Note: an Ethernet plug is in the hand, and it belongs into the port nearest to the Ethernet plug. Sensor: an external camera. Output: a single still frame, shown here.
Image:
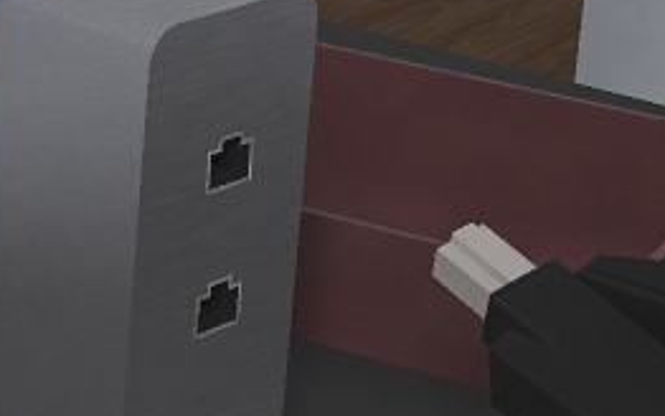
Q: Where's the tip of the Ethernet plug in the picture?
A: (457, 249)

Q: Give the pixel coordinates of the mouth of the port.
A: (229, 166)

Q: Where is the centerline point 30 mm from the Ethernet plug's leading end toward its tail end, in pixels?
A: (579, 349)

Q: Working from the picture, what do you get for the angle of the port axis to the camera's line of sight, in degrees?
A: 55°

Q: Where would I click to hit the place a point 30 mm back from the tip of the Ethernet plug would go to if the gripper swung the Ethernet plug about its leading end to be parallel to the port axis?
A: (601, 301)

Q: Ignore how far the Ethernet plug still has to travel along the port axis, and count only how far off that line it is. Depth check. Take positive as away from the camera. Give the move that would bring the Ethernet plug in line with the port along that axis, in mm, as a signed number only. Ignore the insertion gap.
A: -1.5

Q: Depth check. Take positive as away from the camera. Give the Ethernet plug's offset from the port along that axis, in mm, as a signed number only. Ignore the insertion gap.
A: +1.5

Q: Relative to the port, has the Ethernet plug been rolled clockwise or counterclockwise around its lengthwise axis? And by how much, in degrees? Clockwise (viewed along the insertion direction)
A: Counterclockwise, 15°

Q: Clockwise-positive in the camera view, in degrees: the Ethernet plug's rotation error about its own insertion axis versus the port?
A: -15°

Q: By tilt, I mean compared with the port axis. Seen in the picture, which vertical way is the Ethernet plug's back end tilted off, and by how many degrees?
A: Down, 18°

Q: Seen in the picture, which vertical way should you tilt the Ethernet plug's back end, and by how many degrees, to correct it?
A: Up, 18°
